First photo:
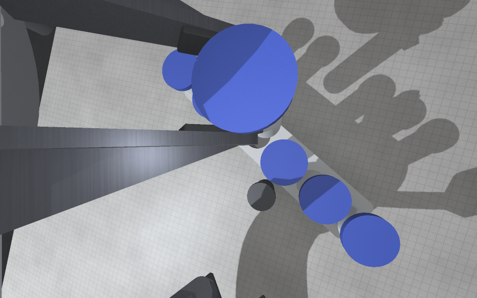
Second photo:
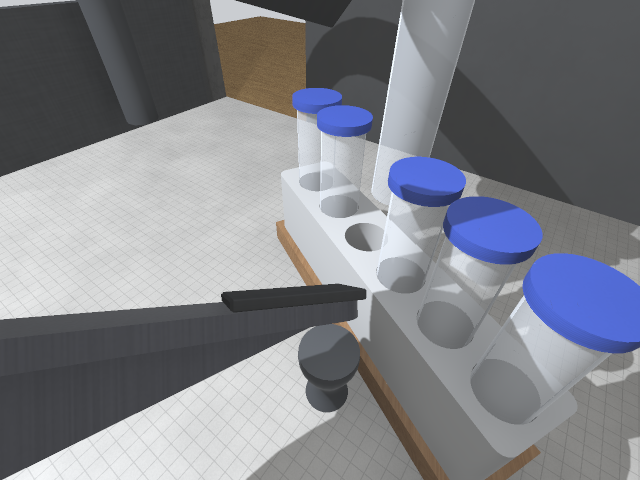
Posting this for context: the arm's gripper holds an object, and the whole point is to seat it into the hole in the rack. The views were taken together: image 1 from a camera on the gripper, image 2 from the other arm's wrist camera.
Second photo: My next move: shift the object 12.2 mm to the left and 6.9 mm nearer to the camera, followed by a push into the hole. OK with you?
Yes. It's already straight, so go ahead.
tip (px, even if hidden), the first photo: (265, 123)
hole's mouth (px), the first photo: (257, 135)
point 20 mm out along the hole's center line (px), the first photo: (254, 133)
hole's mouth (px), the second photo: (366, 236)
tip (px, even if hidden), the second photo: (394, 194)
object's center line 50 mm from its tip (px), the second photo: (413, 108)
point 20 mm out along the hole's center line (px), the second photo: (370, 211)
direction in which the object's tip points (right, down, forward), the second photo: [-0.03, 0.71, 0.70]
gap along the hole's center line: 29.6 mm
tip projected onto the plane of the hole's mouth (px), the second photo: (386, 232)
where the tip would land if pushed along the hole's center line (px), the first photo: (268, 127)
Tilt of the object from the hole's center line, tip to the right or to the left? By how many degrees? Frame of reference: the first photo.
left, 1°
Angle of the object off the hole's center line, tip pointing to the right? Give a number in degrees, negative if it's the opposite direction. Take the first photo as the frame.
-1
